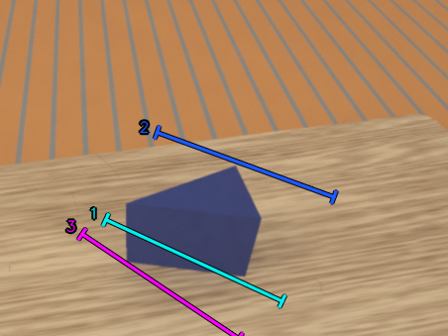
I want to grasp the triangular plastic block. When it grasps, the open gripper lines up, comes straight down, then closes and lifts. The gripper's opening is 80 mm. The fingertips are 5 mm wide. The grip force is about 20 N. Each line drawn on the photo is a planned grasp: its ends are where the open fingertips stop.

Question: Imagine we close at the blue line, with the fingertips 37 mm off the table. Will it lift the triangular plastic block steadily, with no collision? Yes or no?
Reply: No
